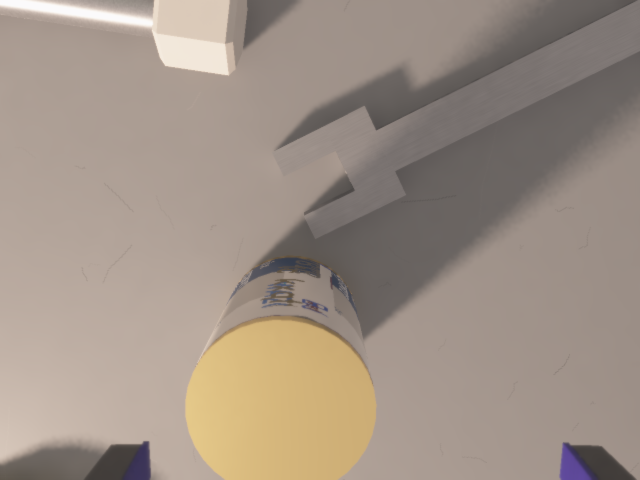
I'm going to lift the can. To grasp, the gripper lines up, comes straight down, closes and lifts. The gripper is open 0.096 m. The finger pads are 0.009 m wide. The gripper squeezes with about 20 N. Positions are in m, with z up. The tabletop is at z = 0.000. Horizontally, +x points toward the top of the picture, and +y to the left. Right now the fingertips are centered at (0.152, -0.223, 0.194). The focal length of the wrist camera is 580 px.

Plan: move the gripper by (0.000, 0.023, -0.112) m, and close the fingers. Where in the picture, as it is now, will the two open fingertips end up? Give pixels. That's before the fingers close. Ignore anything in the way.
(169, 309) and (396, 310)

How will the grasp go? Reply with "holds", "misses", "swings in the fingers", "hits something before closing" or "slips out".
slips out

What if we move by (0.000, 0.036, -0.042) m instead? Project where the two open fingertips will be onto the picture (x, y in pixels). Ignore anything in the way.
(70, 380) and (385, 382)

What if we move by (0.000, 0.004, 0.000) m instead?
(134, 458) and (544, 459)

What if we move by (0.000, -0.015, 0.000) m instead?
(216, 458) and (625, 459)
